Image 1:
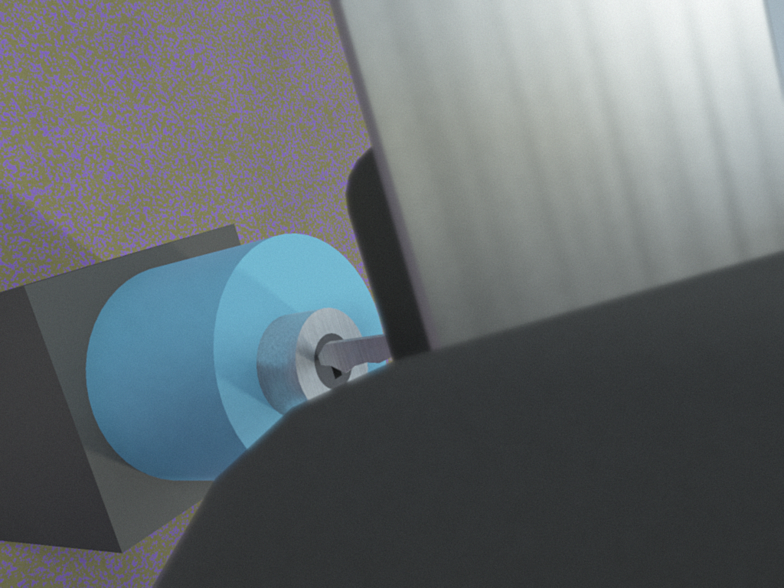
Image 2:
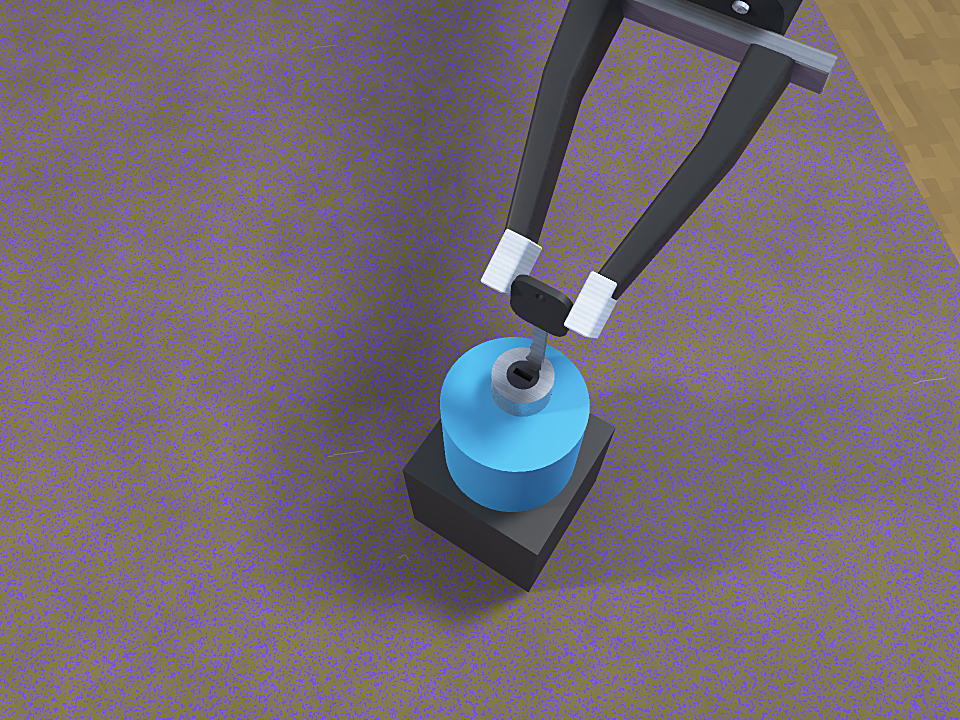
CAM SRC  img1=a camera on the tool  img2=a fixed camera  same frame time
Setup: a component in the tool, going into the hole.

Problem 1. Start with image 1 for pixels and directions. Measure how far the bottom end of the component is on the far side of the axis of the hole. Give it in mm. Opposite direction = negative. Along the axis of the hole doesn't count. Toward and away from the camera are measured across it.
-5
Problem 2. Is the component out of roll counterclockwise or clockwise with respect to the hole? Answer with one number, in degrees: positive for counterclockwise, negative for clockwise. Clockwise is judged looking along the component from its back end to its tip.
0
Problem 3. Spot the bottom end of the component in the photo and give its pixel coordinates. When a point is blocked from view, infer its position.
(322, 359)
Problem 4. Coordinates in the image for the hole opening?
(333, 361)
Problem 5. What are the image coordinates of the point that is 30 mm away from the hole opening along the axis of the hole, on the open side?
(439, 348)
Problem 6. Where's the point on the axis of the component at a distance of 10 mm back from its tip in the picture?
(355, 355)
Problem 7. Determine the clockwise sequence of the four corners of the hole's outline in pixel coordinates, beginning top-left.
(325, 347), (332, 343), (342, 375), (335, 379)
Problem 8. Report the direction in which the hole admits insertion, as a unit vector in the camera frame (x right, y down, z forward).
[-0.80, 0.14, 0.59]
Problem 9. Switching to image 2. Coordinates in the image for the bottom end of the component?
(533, 367)
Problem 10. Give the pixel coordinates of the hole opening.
(523, 374)
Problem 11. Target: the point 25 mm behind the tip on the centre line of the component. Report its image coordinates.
(537, 335)
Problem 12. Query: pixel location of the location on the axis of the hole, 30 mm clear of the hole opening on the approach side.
(526, 336)
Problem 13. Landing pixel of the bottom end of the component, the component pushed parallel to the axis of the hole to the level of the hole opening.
(533, 368)
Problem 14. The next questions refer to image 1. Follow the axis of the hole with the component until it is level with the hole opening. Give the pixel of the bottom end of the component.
(319, 359)
